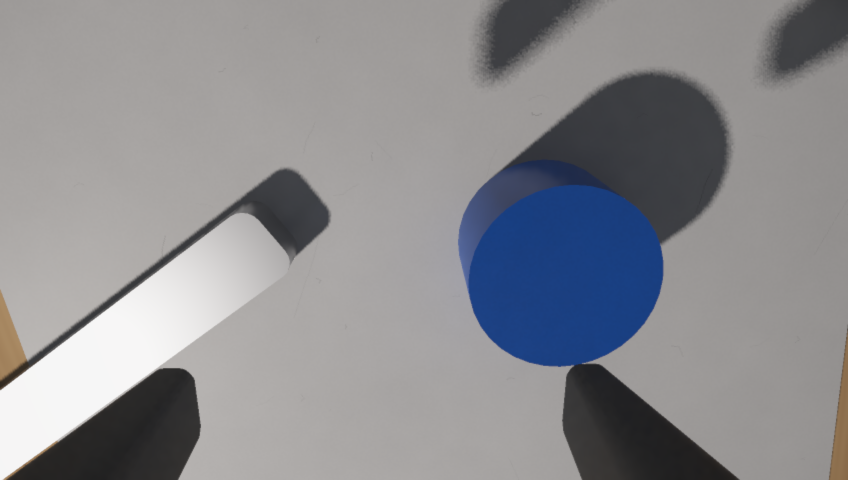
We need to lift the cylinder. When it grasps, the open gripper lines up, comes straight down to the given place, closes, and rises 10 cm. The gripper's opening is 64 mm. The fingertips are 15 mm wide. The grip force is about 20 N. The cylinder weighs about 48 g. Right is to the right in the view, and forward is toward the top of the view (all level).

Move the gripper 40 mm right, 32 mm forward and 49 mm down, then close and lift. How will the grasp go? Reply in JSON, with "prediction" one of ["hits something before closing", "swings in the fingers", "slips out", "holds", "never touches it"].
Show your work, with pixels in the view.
Open fingertips: [420, 165] and [687, 165]
Their height above the table: 24 mm
Way in: clear.
The fingers overlap it by 6 mm from their tips.
They meet a corner or a slope.
That's too steep for friction to hold.
Answer: {"prediction": "slips out"}

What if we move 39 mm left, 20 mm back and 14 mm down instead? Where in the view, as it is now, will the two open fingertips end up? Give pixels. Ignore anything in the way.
[41, 450] and [354, 445]
